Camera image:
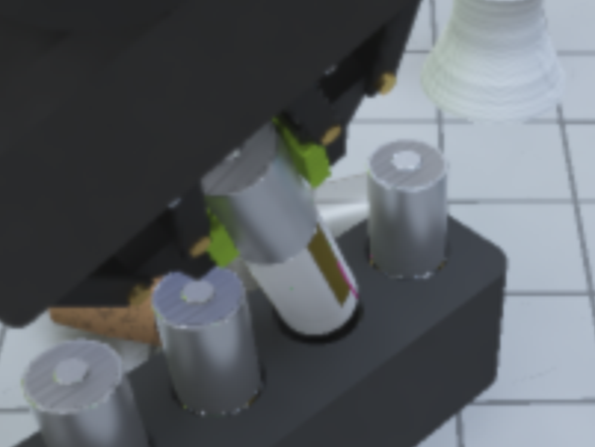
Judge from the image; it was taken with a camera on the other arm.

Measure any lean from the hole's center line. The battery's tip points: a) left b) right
b

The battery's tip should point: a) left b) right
a

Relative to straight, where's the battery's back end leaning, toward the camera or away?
It's leaning toward the camera.
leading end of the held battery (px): (317, 297)
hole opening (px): (318, 311)
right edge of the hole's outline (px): (359, 308)
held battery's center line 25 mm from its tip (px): (290, 253)
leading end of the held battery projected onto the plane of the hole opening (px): (319, 312)
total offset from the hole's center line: 0.5 mm
